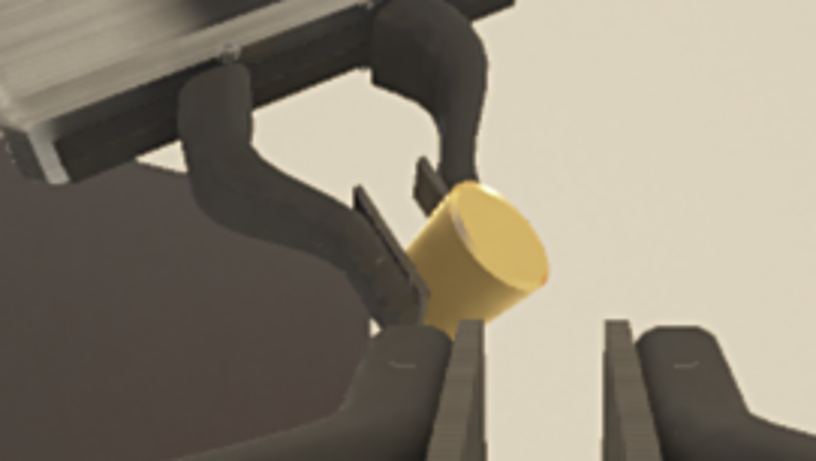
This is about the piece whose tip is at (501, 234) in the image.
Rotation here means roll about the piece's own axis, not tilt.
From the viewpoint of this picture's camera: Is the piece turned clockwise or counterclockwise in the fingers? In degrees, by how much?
counterclockwise, 14 degrees
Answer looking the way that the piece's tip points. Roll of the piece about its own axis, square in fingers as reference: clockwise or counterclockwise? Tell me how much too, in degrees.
clockwise, 14 degrees
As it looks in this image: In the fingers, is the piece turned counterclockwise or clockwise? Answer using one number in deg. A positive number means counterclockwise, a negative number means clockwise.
14
